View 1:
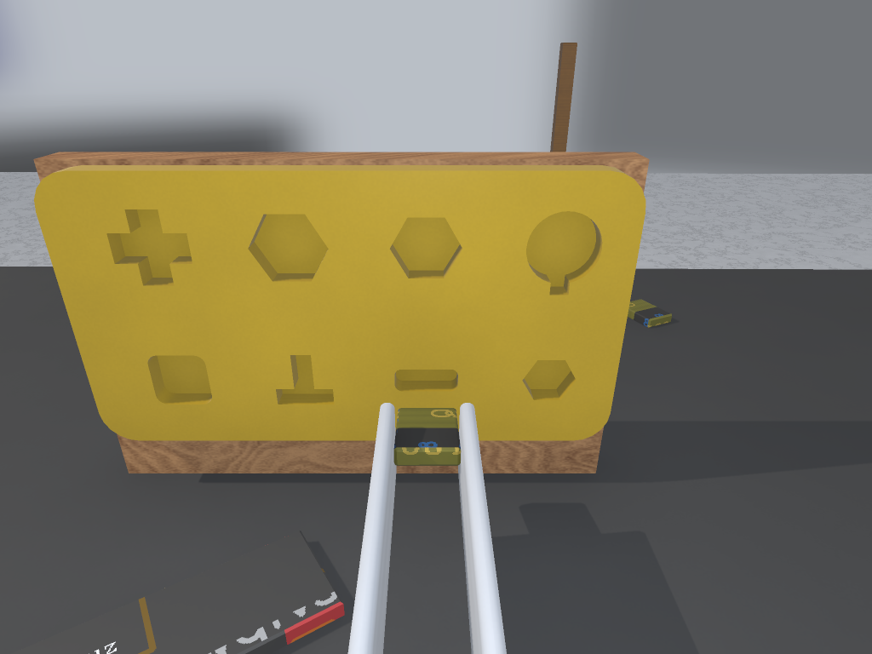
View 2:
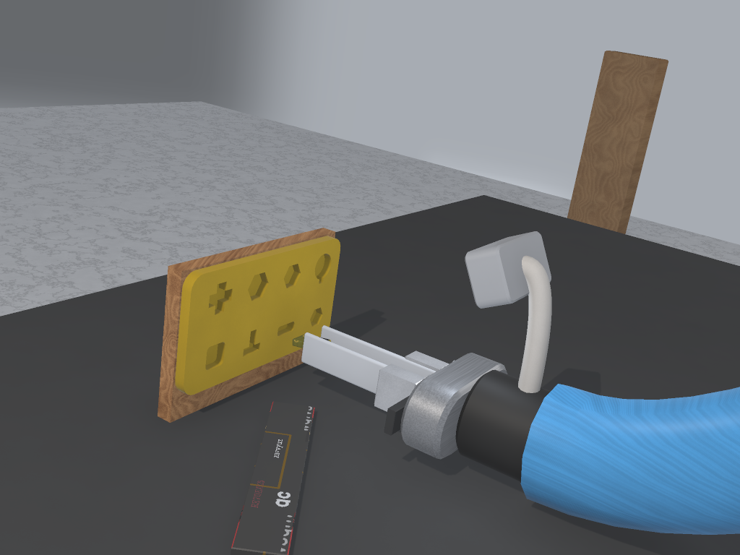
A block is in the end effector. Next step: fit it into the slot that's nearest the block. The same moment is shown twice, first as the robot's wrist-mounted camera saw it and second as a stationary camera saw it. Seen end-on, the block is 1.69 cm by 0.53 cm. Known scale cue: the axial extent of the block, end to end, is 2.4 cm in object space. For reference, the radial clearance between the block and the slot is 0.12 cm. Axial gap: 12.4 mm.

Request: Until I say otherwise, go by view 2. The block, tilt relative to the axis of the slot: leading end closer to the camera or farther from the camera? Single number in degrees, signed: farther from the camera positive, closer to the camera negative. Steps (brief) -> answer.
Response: If it were straight, the block would be seen about 58° from end-on
It's seen about 55° from end-on
Its tail end leans 58 - 55 = 3° closer to the camera, so its leading end points farther from the camera
Answer: 3
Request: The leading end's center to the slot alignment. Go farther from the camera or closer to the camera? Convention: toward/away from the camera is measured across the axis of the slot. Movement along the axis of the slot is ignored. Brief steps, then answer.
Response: View 2: leading end at [298, 339], slot at [286, 328]
View 1: leading end at [427, 414], slot at [426, 380]
Let g be the gap along the axis, d the offset away from view 2's camera, and s the offset downward in view 2
s ≈ 3.6 mm
In view 2 it looks 11.6 mm out along the axis: 0.84 g + 0.55 d = 11.6
In view 1 it looks 0.3 mm across the axis (right is positive): 0.89 d - 0.46 s = 0.3
Solving: g = 12.4 mm, d = 2.2 mm
Answer: Closer
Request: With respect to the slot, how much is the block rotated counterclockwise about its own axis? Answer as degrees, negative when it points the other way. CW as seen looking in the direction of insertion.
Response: 0
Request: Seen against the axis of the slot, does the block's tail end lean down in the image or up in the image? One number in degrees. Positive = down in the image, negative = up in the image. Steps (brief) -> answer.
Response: Leading end at [298, 339]
10 mm back along its center line: [309, 342]
If it were straight, that would be at [309, 343]
The difference has a component of 1.7 px up in the image
At about 1.37 px/mm, that's 1.7 / 1.37 = 1.2 mm
Its tail end leans asin(1.2 / 10) = 7° that way, so its leading end points down in the image
Answer: -7
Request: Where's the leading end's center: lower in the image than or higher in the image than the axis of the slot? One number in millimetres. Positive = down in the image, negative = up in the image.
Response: 3.6
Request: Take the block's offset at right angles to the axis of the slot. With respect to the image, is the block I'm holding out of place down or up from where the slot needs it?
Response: down
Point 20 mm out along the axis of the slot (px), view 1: [426, 418]
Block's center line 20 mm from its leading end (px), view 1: [427, 450]
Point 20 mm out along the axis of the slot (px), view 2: [307, 337]
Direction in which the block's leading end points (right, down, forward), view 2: [-0.84, -0.16, 0.52]
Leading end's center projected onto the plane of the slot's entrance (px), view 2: [285, 333]
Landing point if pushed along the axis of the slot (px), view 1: [427, 392]
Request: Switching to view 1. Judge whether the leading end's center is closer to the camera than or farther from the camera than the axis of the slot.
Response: Farther
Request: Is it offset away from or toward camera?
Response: Away
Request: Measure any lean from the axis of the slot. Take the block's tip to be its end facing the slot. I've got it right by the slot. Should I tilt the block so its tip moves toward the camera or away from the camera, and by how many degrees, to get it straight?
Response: Tip toward the camera, 8°
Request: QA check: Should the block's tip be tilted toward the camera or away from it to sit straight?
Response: The tip should be tilted 8° toward the camera.
